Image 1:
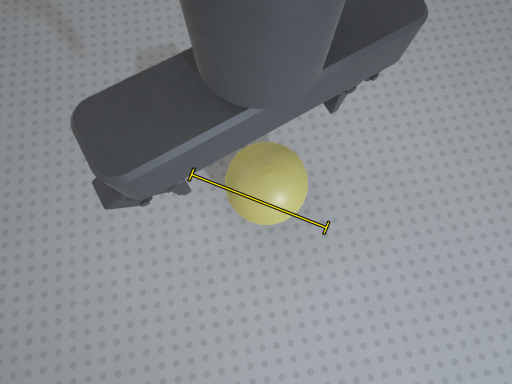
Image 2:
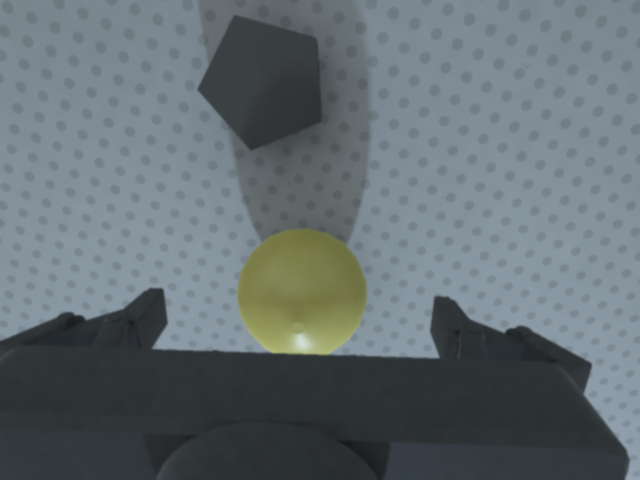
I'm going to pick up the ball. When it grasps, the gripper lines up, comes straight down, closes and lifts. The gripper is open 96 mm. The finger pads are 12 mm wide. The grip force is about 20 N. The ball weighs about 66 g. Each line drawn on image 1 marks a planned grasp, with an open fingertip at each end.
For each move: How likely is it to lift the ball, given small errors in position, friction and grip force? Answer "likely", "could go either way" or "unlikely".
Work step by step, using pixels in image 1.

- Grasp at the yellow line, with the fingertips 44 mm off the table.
Open fingertips: [191, 174] and [326, 227]
Way in: clear.
The fingers overlap it by 13 mm from their tips.
They meet a corner or a slope.
That's too steep for friction to hold.
Answer: unlikely
